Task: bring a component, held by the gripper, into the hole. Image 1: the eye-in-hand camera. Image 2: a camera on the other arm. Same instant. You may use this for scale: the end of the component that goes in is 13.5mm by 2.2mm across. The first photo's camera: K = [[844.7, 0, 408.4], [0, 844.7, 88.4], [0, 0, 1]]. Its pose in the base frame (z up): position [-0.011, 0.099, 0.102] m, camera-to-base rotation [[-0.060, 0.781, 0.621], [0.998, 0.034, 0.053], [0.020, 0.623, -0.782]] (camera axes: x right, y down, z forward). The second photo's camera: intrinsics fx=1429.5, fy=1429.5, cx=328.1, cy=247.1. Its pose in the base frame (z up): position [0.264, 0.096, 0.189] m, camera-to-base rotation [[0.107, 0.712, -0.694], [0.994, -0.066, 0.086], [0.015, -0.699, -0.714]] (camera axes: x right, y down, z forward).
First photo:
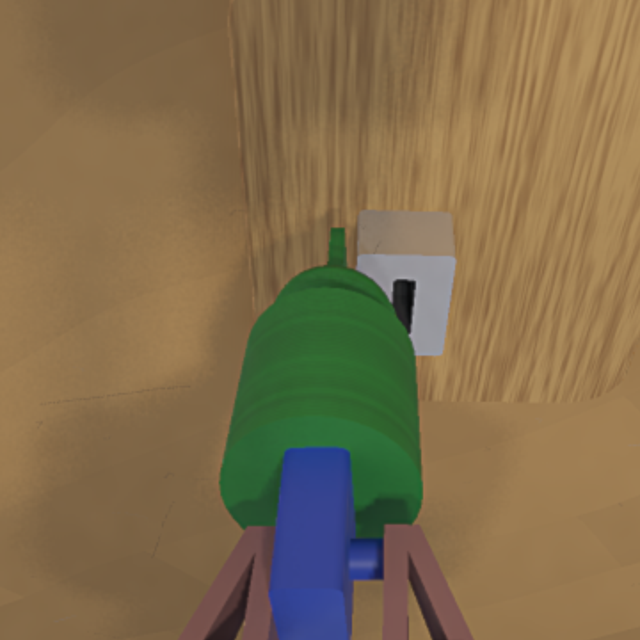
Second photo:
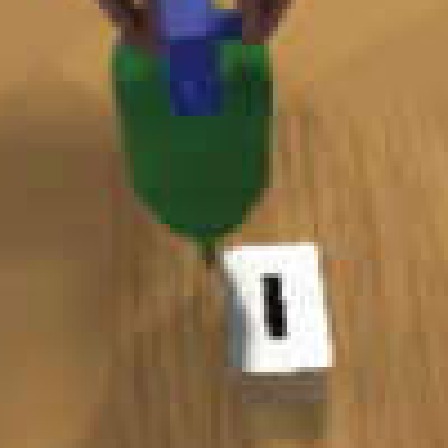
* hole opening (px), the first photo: (402, 308)
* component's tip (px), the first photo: (339, 255)
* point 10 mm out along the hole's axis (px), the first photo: (403, 360)
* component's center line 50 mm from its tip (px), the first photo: (313, 612)
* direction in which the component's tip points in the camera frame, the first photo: [-0.01, -0.62, 0.78]
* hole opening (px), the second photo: (274, 306)
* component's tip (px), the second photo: (206, 240)
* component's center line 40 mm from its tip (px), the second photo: (190, 53)
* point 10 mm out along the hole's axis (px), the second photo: (274, 264)
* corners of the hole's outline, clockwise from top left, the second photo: (260, 273), (282, 272), (290, 339), (267, 341)
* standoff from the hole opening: 1 mm
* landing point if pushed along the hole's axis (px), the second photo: (206, 246)
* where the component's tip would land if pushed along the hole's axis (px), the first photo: (340, 248)
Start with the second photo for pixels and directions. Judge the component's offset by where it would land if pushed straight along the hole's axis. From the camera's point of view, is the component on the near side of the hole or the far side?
The far side.
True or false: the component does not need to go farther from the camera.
True
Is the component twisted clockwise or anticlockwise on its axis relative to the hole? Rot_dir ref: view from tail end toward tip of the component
anticlockwise
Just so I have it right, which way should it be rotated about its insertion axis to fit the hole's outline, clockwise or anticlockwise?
Clockwise
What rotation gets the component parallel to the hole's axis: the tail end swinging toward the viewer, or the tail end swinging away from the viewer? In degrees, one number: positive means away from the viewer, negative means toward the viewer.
0
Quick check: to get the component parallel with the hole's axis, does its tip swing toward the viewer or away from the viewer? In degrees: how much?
0°
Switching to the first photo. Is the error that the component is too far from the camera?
No
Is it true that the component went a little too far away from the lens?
No
